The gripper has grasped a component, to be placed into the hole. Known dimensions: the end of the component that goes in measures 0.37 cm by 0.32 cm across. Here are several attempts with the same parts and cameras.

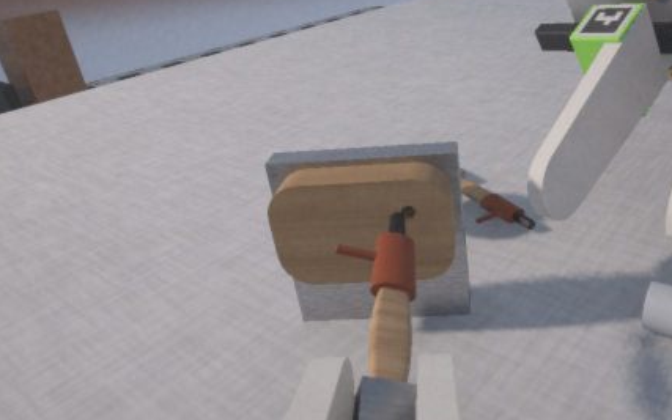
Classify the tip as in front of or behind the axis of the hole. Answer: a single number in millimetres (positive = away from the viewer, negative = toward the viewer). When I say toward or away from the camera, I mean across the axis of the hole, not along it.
-1

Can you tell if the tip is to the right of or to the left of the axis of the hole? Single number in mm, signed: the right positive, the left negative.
-2

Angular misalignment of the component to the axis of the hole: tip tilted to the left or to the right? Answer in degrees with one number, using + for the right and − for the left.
-6

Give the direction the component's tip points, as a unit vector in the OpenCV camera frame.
[-0.04, -0.56, 0.83]

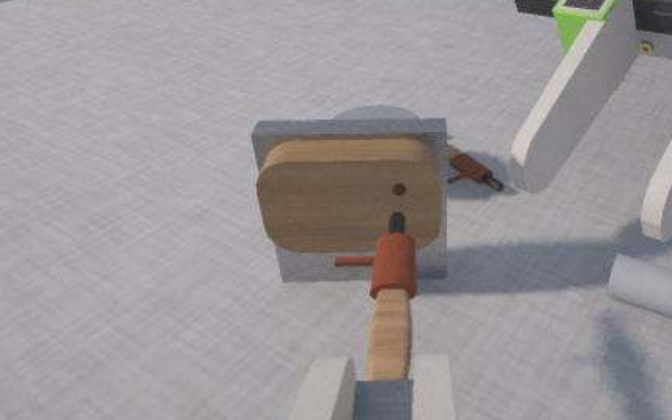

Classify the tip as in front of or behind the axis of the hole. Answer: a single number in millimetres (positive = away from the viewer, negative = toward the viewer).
0

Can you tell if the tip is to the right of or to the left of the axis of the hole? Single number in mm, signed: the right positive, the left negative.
0

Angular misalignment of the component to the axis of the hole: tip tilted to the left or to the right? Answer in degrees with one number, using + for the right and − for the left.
0

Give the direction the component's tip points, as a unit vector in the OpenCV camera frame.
[-0.04, -0.56, 0.83]

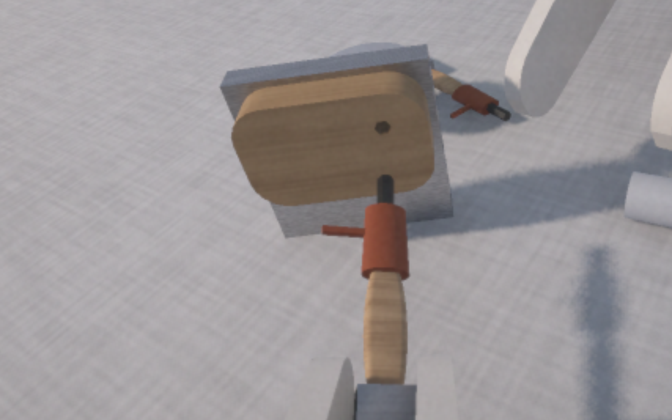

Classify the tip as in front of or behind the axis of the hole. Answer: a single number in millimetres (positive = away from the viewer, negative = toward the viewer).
5

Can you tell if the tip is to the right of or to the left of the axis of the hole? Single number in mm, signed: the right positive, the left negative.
1

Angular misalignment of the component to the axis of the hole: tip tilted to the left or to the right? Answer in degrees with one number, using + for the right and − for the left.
-2

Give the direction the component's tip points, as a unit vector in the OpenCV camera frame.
[-0.07, -0.74, 0.66]

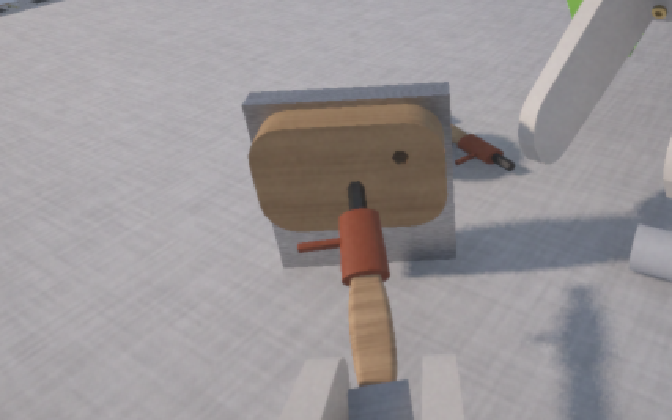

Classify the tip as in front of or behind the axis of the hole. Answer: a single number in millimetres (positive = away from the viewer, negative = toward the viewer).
3

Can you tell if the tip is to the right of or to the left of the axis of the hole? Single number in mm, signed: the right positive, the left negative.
-9

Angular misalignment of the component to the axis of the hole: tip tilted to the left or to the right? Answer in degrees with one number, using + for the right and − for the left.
-11

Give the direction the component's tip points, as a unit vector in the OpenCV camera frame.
[-0.19, -0.71, 0.67]

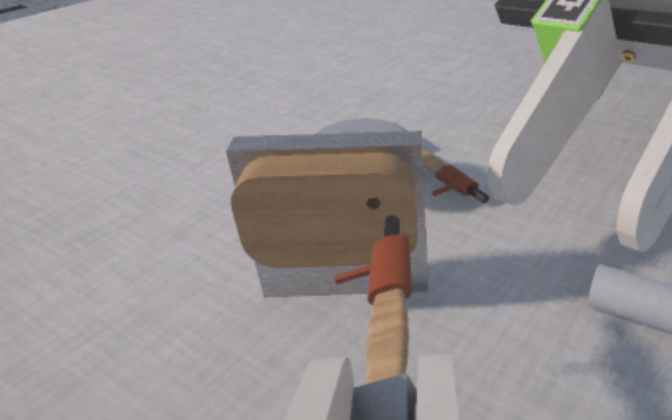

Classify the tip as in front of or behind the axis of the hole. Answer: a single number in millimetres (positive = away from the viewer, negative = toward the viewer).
-2

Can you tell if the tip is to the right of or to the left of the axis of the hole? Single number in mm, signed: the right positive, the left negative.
5

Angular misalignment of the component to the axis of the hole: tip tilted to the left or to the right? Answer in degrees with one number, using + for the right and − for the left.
-1

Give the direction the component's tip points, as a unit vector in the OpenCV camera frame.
[-0.06, -0.54, 0.84]

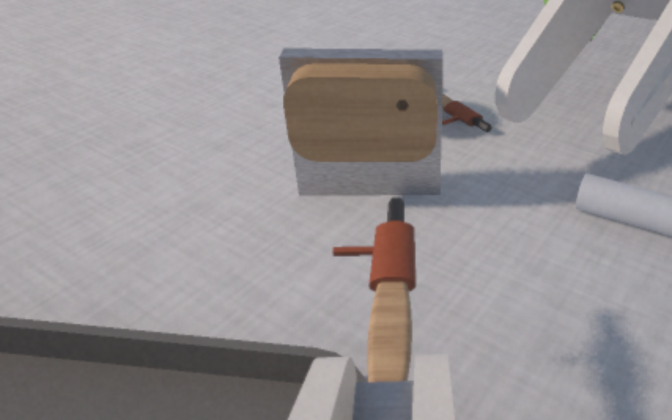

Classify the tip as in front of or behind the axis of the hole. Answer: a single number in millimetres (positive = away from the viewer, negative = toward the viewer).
0

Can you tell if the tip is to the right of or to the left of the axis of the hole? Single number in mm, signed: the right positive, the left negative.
0

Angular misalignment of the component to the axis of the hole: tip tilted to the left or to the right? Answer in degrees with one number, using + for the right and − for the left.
-1

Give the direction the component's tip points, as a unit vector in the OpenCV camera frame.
[-0.04, -0.63, 0.77]

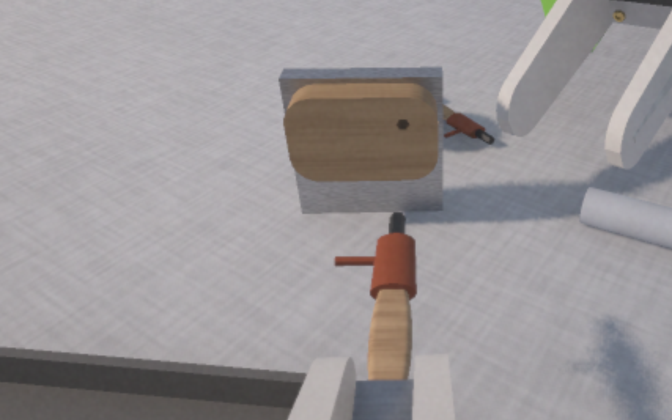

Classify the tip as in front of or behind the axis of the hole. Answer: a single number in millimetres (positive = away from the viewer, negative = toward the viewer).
0

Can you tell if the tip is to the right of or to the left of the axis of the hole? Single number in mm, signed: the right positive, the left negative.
0

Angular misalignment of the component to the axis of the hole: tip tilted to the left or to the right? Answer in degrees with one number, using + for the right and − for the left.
0

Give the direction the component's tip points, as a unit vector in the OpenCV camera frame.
[-0.04, -0.56, 0.83]
